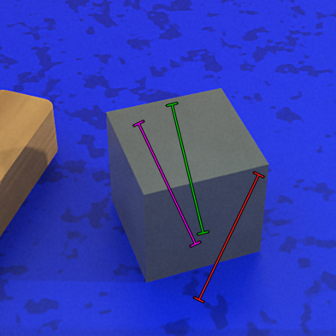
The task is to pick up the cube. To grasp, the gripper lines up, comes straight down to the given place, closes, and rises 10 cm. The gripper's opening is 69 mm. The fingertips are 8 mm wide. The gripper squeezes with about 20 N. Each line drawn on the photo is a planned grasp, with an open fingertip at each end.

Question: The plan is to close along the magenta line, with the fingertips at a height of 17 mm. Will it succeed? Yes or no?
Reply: Yes
